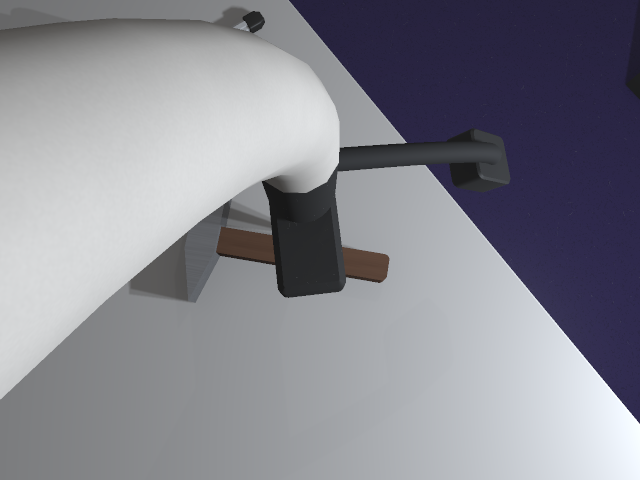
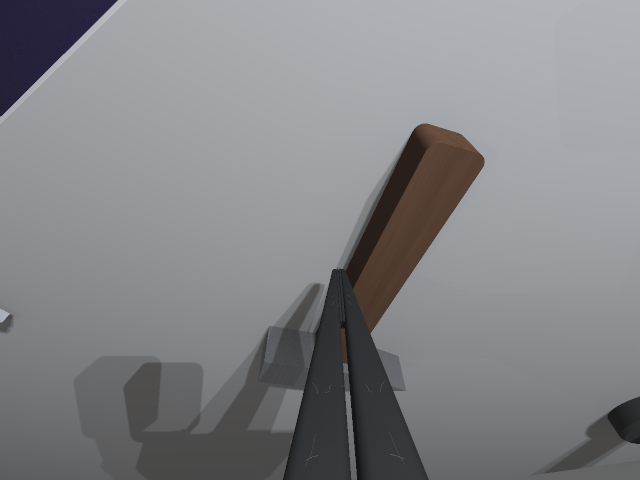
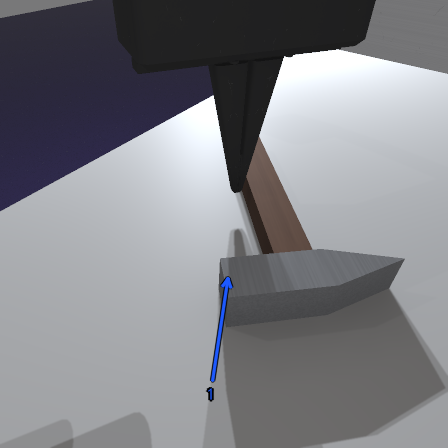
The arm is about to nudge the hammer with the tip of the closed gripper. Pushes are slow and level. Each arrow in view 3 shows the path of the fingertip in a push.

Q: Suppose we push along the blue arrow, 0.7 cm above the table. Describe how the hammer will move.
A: It slides, and turns clockwise by about 30° (seen from above).
